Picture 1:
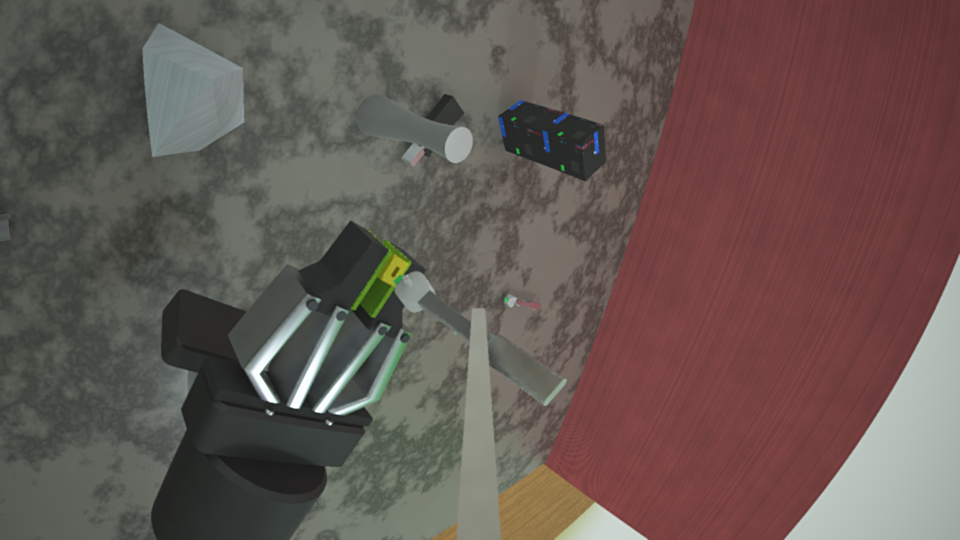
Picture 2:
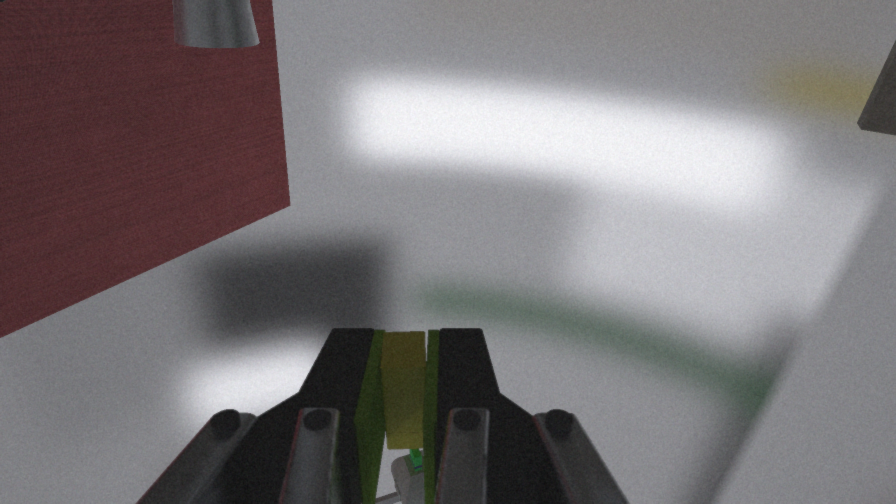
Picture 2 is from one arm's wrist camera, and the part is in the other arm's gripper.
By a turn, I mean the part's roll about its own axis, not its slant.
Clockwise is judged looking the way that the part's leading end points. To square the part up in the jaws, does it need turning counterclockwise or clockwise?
Clockwise
